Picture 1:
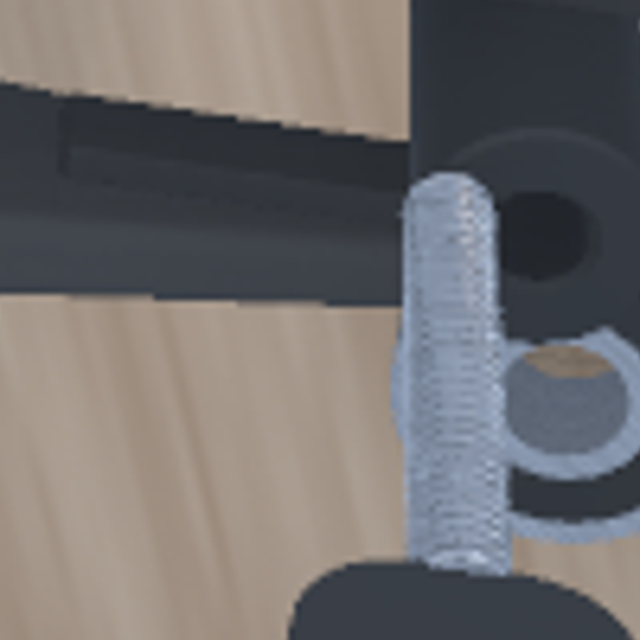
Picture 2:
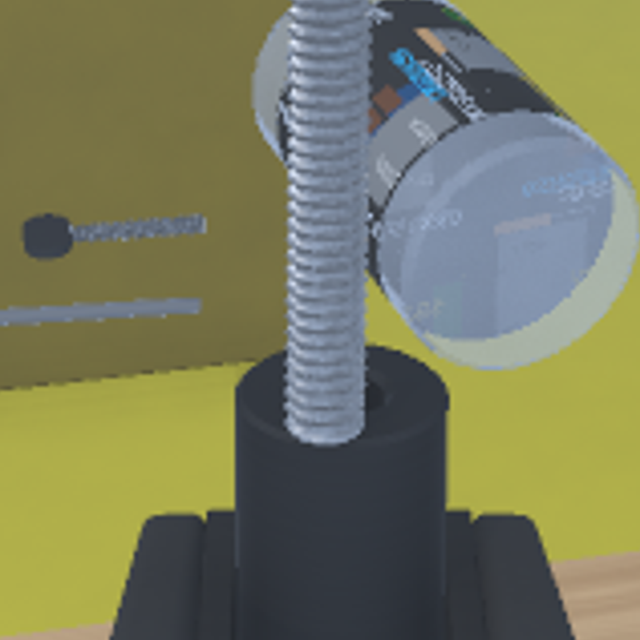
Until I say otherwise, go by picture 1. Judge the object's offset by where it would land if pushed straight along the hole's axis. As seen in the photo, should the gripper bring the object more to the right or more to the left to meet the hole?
It should bring it more to the right.
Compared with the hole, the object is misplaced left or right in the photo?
Left
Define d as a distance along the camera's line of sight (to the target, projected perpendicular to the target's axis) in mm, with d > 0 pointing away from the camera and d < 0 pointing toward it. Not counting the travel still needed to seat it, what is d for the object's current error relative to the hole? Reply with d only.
-2.3
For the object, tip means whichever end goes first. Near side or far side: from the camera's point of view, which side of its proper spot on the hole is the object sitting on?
Near side
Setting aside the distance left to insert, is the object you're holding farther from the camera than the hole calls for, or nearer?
Nearer
